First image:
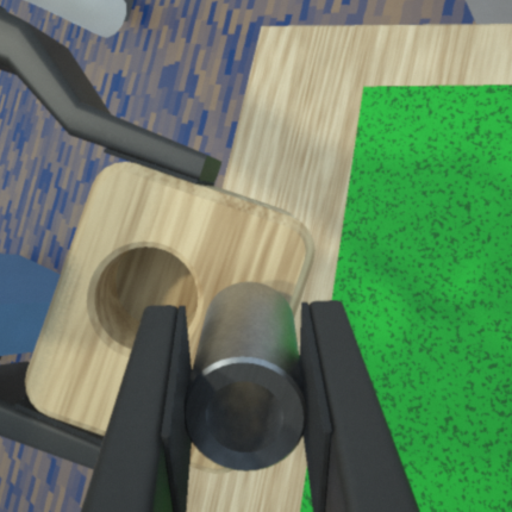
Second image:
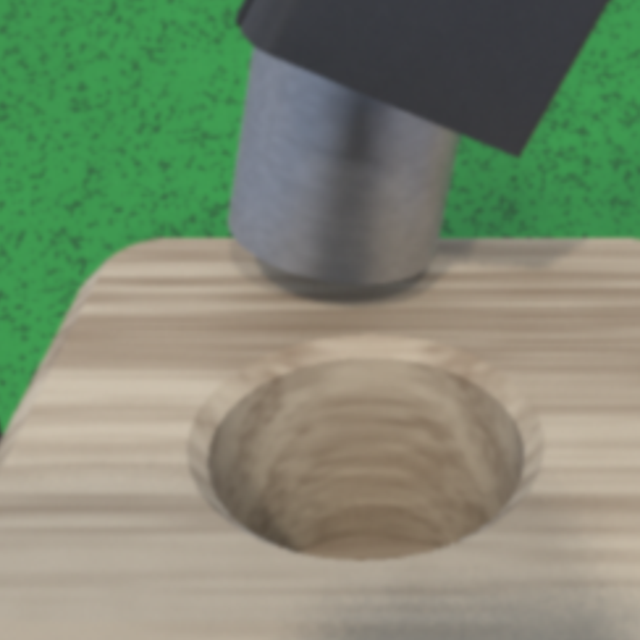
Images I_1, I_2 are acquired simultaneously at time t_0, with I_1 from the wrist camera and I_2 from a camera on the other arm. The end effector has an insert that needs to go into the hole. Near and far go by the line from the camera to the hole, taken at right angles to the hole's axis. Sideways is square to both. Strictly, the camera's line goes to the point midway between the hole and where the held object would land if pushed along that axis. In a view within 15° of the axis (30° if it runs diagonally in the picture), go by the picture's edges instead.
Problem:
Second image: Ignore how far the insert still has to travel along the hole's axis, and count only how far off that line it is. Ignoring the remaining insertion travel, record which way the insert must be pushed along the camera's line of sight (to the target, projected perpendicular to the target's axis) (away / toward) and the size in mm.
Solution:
Toward, 19.7 mm

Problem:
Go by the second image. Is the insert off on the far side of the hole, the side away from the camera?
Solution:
Yes

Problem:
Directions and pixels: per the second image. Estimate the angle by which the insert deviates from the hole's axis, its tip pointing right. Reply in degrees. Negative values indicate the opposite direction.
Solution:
-11

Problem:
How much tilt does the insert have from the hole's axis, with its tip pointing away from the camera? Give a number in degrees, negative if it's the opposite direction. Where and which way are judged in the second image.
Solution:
-1

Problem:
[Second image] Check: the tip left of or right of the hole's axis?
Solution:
left
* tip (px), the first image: (249, 324)
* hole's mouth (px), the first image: (144, 300)
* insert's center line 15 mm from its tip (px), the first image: (246, 371)
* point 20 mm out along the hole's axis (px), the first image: (118, 332)
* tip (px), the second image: (332, 231)
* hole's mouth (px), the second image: (366, 431)
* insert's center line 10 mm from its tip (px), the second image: (354, 110)
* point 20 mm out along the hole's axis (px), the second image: (362, 131)
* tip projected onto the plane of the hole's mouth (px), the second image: (334, 275)
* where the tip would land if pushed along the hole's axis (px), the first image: (249, 318)

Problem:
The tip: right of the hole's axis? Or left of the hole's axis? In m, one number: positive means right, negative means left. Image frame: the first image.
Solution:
0.0194

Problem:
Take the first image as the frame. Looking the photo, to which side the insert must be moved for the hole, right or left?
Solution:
Left
